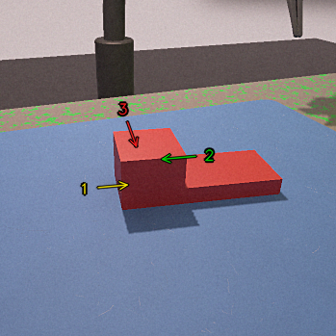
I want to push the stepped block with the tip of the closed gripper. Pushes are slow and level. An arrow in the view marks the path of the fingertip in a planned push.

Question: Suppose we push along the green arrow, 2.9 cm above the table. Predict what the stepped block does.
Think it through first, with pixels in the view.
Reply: The push goes from (195, 156) to (162, 159).
In the view, it goes mostly left.
The center of mass is at (175, 169). Projected to the push's height, it's at (176, 158).
The push's line passes through the center of mass.
Pushing left, through the center of mass, slides it with almost no turn.
Answer: It slides along with almost no turn.
